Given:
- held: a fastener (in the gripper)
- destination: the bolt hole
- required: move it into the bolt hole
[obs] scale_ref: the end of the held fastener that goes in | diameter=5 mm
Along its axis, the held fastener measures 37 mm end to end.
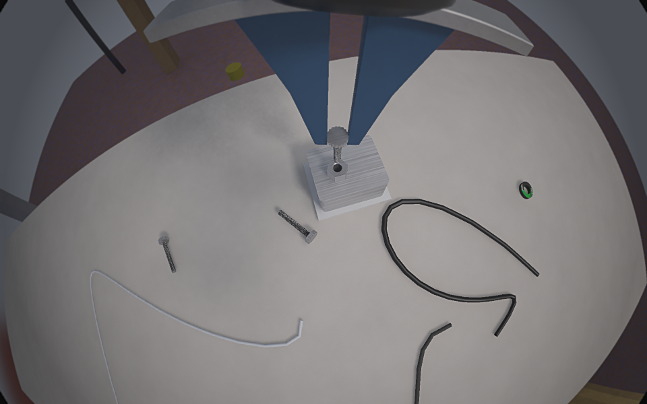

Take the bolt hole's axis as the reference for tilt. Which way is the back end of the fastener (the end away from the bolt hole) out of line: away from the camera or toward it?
Toward it
